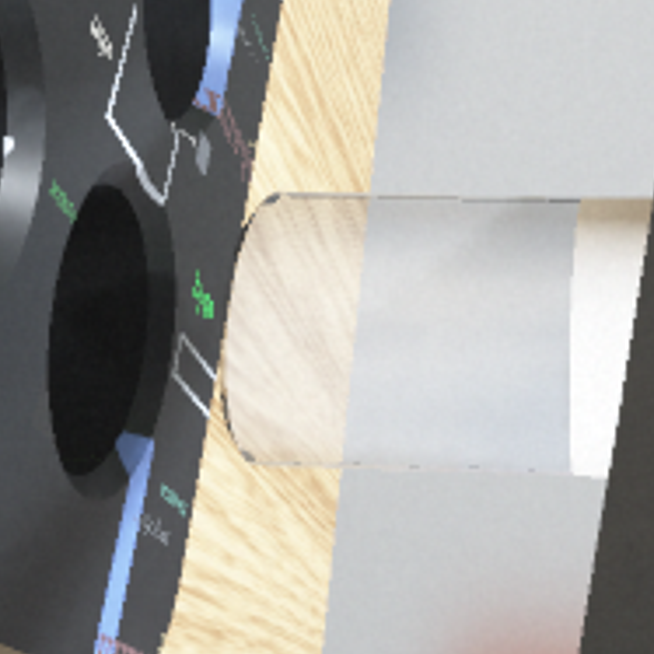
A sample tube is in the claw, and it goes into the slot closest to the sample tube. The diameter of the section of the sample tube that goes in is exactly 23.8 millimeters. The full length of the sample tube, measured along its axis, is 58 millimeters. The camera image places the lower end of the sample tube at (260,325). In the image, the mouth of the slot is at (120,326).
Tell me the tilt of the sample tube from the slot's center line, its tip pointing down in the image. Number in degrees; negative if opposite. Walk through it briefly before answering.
Tip at (260,325)
30 mm back along its center line: (596,333)
If it were straight, that would be at (596,325)
The difference has a component of 8.4 px down in the image
At about 11.59 px/mm, that's 8.4 / 11.59 = 0.7 mm
Its back end leans asin(0.7 / 30) = 1° that way, so its tip points up in the image
Final answer: -1
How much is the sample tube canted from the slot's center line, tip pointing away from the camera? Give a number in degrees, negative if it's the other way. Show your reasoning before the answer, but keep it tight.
If it were straight, the sample tube would be seen about 75° from end-on
It's seen about 73° from end-on
Its back end leans 75 - 73 = 2° towards the camera, so its tip points away from the camera
Final answer: 2
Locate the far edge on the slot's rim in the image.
(167,326)
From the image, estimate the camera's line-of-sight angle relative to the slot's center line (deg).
69°
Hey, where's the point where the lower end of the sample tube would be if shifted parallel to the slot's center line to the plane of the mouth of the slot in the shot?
(124,325)
